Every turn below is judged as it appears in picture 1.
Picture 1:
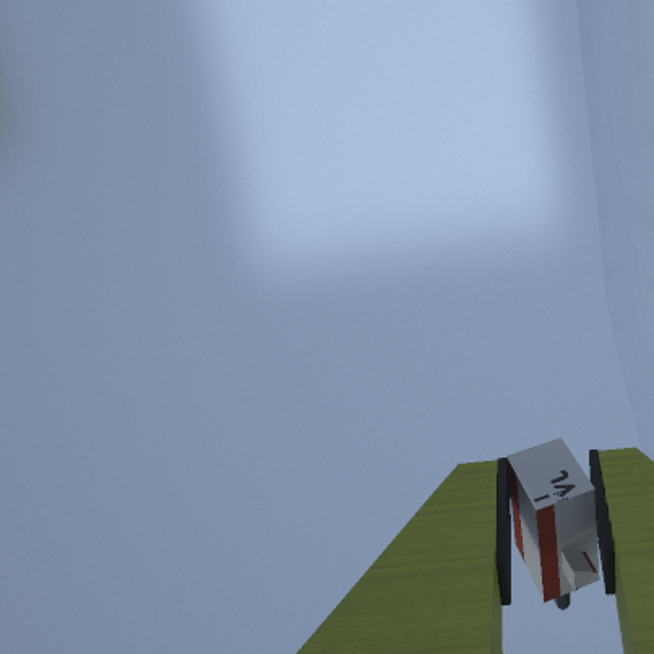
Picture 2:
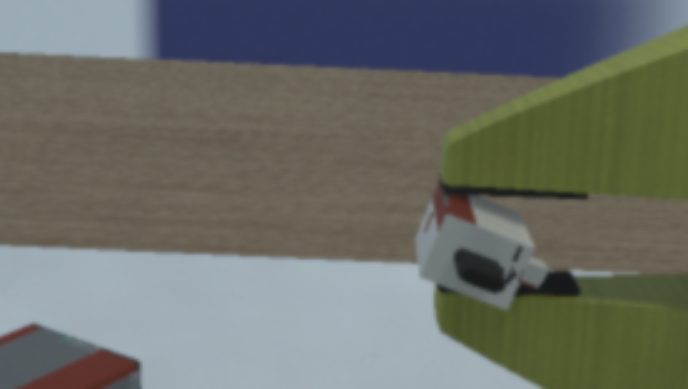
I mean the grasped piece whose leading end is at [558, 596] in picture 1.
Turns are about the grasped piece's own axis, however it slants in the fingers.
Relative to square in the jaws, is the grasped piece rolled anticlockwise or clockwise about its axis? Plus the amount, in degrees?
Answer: 19° anticlockwise

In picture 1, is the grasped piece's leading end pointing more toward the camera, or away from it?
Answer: away
